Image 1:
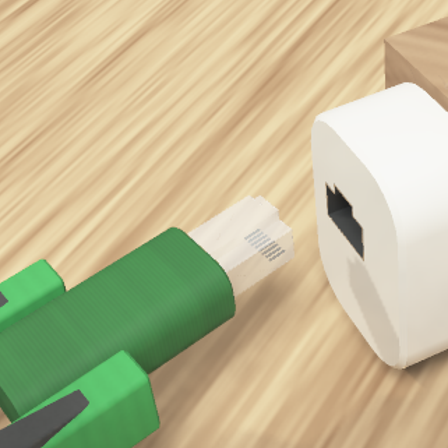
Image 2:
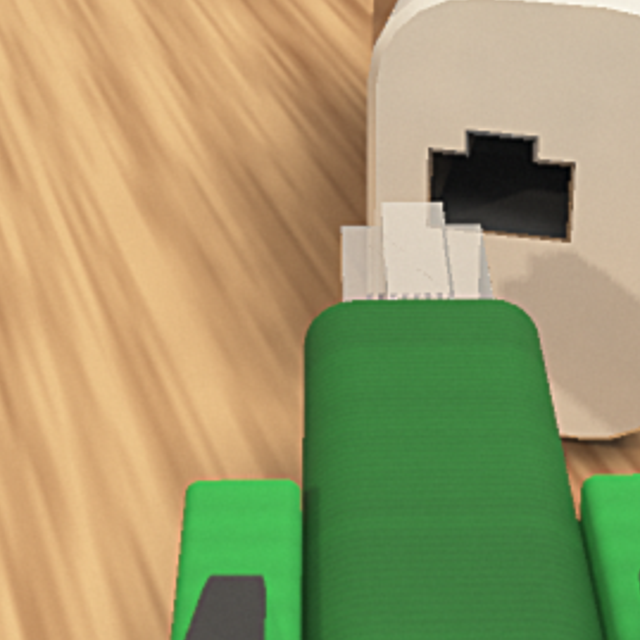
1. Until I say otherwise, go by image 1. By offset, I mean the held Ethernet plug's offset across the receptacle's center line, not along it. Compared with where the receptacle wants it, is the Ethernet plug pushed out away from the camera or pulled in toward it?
Pushed out
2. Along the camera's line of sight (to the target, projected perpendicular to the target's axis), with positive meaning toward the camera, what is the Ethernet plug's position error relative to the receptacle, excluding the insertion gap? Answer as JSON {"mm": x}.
{"mm": -4.6}
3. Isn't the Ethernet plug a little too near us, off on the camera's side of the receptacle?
No
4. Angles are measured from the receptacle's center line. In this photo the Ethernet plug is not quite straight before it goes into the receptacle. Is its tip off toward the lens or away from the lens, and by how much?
Away from the lens, 9°
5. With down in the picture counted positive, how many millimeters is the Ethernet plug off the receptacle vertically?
-3.9 mm
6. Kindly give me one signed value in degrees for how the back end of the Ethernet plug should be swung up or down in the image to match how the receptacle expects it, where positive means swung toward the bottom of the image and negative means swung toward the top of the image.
-10°
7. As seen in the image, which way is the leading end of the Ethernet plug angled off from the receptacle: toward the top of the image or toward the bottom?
top
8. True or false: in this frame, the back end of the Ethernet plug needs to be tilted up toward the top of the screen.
True
